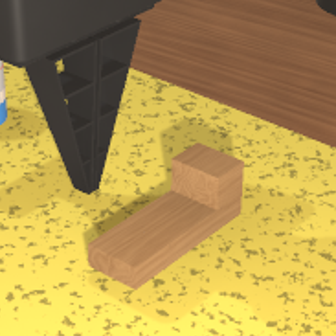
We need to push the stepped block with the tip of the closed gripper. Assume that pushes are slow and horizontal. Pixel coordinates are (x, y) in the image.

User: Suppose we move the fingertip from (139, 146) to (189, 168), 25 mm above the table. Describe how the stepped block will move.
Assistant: It slides, and turns clockwise by about 10° (seen from above).
